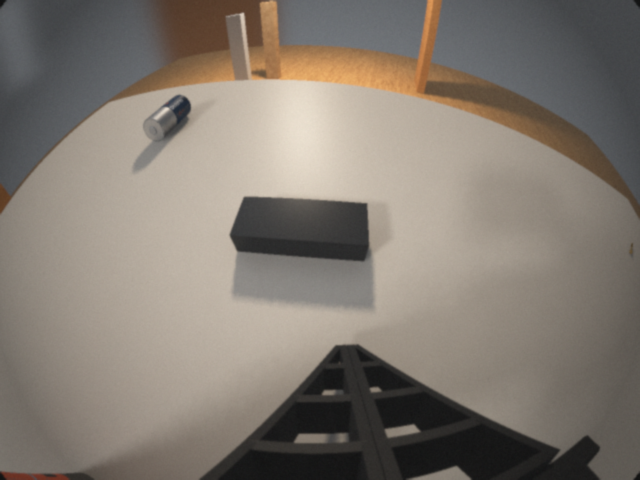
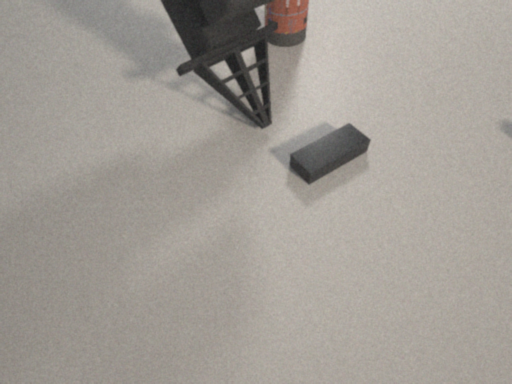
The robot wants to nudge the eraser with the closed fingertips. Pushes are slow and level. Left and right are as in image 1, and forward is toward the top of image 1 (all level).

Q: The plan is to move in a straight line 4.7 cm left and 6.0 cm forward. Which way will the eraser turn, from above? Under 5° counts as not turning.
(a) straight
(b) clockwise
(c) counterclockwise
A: b

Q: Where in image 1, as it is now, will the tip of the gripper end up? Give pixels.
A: (243, 219)

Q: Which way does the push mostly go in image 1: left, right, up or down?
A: up
